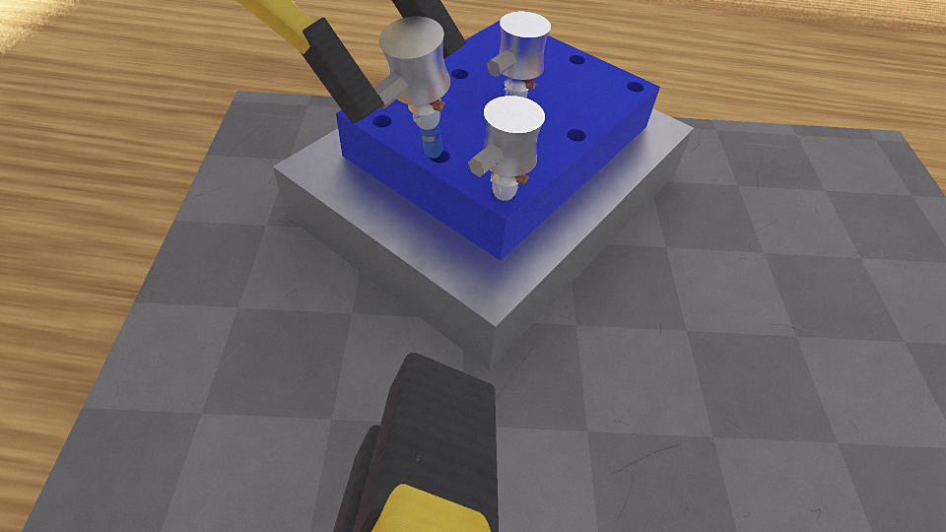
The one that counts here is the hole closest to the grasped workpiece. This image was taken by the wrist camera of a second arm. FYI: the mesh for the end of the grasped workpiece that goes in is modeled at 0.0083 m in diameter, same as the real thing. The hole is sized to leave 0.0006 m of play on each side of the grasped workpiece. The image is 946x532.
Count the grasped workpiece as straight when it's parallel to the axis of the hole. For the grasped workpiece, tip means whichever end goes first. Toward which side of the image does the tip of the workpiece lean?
Right
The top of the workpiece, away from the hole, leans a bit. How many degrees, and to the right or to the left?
8° to the left
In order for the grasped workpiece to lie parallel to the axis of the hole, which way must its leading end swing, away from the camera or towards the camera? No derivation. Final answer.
towards
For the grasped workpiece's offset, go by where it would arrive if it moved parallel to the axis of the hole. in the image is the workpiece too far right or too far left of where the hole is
too far left
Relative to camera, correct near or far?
Far
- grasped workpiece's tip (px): [434, 153]
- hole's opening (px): [439, 156]
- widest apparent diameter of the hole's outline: 21 px
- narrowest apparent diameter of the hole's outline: 13 px
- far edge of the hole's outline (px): [439, 149]
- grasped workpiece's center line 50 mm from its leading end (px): [415, 59]
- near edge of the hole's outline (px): [439, 163]
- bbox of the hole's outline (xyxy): [429, 149, 450, 162]
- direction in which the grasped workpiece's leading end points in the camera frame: [0.08, 0.52, 0.85]
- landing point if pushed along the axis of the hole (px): [434, 165]
